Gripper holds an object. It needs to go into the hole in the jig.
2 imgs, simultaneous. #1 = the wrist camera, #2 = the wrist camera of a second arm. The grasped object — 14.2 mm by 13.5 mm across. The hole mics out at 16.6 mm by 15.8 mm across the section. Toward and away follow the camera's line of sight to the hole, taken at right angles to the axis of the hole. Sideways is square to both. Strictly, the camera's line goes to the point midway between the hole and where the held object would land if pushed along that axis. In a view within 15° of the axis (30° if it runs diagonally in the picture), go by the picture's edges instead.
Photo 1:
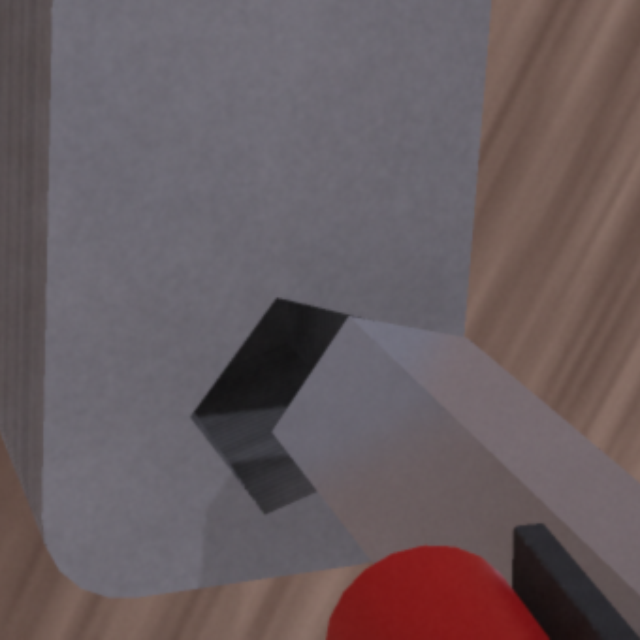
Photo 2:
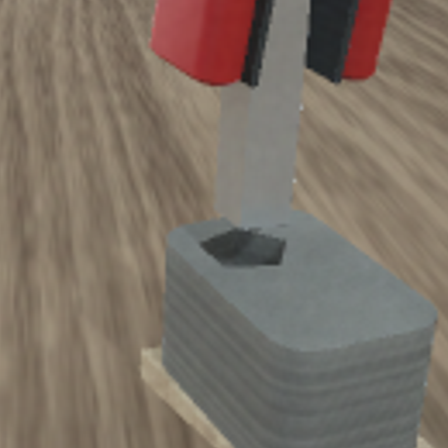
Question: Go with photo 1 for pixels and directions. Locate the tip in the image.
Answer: [377, 411]
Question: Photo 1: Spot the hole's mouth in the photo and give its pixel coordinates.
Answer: [306, 403]
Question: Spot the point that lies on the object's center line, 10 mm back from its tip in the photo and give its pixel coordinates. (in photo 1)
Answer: [459, 498]
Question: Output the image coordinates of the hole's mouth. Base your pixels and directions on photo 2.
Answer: [244, 248]
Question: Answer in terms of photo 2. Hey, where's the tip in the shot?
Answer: [256, 214]
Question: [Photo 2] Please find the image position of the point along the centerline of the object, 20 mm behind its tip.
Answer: [264, 107]
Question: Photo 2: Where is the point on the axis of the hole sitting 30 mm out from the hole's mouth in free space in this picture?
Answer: [256, 92]
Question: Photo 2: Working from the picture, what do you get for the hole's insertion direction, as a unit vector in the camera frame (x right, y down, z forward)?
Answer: [0.02, 0.86, 0.50]
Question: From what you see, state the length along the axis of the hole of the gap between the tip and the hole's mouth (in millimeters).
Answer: 9
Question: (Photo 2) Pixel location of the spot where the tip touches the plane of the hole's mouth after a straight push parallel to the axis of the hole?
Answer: [252, 258]
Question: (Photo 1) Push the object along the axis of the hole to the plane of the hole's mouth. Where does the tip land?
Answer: [318, 348]
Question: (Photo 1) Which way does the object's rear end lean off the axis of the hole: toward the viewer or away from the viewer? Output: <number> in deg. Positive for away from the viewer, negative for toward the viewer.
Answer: 0
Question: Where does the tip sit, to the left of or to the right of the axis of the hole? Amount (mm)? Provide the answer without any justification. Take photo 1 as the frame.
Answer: 3 mm right
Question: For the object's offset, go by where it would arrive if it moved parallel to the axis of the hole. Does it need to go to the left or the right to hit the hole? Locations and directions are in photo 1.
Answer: left
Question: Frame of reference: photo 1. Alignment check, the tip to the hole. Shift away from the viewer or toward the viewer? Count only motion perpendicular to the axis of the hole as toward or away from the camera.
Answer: away
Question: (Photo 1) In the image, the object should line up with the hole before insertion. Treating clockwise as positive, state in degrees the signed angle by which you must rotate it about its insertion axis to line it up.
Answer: +3°
